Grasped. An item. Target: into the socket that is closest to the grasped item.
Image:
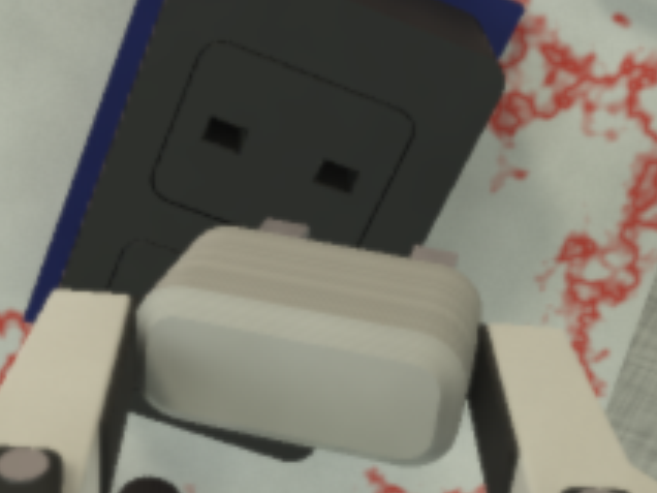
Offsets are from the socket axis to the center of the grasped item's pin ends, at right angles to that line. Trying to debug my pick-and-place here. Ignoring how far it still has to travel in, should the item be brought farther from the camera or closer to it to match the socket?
Farther
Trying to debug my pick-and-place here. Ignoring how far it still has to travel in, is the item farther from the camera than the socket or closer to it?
Closer
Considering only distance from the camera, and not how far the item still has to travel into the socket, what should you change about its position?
Move it farther from the camera
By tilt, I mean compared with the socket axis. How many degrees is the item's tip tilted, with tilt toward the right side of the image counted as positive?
14°
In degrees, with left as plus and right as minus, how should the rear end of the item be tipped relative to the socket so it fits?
-14°
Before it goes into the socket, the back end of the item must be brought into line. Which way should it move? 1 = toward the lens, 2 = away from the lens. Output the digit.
2
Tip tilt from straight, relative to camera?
7° away from the camera.
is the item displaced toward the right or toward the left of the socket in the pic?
toward the right
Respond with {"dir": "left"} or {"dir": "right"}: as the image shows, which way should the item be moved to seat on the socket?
{"dir": "left"}
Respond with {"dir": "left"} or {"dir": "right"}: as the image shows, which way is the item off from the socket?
{"dir": "right"}
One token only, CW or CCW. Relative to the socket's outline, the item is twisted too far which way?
CCW
